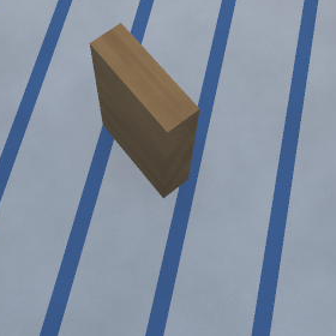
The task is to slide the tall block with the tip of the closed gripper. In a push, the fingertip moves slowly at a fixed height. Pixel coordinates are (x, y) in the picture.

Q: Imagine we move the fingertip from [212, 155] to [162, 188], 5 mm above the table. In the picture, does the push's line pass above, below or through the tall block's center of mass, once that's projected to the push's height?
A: Below it

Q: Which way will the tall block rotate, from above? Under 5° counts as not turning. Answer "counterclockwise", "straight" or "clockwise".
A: clockwise
